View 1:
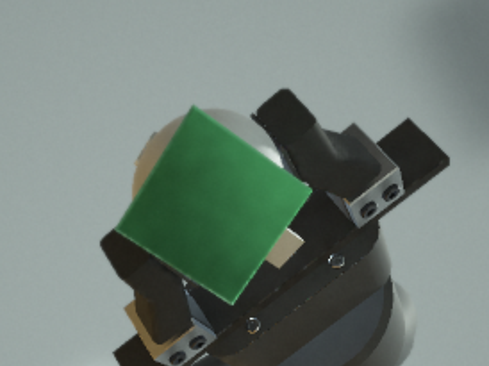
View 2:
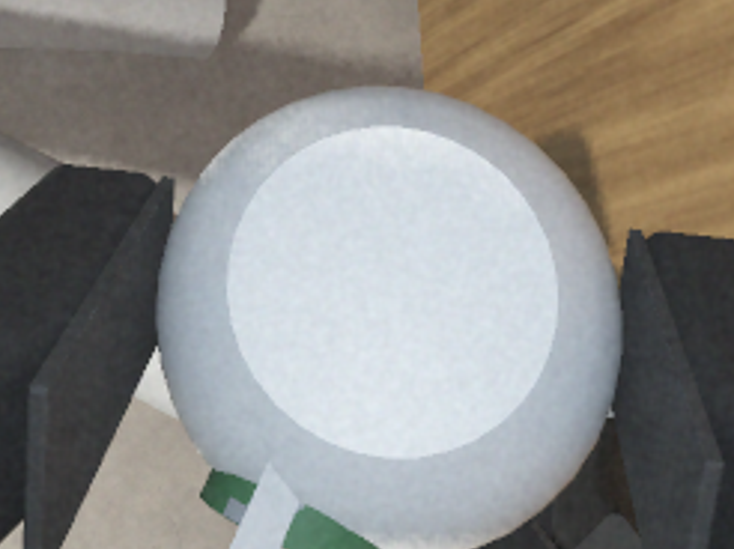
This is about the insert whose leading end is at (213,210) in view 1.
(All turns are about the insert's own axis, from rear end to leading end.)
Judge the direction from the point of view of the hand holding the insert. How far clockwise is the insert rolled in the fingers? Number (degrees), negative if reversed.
+17
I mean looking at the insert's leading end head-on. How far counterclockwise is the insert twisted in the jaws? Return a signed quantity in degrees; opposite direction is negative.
+17
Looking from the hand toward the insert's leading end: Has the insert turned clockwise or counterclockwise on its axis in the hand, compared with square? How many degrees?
Clockwise, 17°
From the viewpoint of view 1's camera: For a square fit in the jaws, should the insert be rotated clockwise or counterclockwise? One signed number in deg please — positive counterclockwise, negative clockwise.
-17
